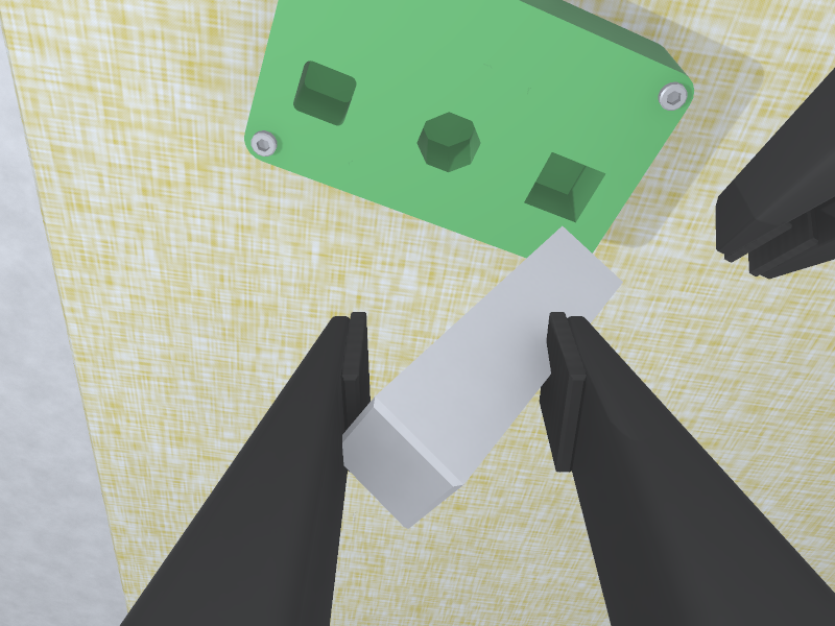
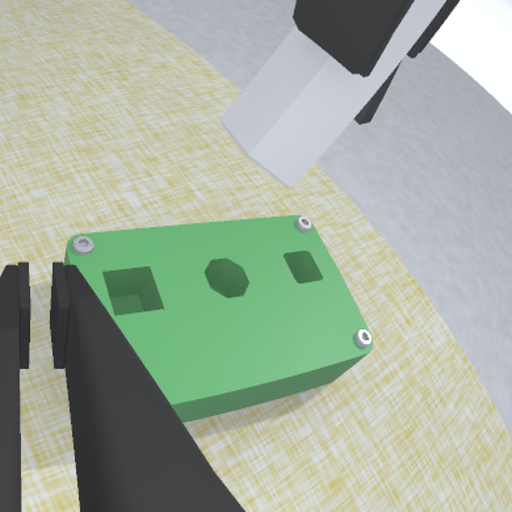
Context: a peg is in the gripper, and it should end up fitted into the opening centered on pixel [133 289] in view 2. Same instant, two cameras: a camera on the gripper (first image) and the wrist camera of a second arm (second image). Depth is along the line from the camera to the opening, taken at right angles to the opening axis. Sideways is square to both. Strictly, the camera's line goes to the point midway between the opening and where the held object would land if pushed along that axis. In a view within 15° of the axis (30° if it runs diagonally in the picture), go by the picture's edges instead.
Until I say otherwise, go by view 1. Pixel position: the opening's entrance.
[564, 188]
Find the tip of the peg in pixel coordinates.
[569, 276]
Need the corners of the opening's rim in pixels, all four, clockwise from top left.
[551, 151], [606, 173], [575, 222], [523, 202]
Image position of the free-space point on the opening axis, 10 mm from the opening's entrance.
[569, 206]
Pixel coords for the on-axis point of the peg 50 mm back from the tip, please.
[430, 425]
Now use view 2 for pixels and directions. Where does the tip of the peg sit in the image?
[253, 155]
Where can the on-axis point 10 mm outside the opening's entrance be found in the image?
[140, 271]
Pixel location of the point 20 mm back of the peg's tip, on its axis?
[313, 85]
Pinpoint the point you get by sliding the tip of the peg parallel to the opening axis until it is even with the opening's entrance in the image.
[177, 307]
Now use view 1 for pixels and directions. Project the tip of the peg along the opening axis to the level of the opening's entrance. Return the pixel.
[537, 144]
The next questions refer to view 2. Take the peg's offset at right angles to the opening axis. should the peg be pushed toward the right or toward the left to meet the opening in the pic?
toward the left
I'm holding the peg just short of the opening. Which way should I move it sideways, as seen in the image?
Left.
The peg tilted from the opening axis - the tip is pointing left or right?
Left
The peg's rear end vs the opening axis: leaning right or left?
Right
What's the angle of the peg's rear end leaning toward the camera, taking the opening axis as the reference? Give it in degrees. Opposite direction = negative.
-25
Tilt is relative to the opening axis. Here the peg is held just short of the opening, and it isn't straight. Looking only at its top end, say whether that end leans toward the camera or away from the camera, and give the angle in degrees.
Away from the camera, 25°
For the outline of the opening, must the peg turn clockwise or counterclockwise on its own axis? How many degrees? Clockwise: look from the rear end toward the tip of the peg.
Counterclockwise, 9°
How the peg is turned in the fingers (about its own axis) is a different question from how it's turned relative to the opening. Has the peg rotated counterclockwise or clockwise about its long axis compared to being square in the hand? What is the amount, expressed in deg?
Clockwise, 32°
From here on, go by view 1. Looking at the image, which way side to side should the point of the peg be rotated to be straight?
Left
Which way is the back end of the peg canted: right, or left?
It's canted left.
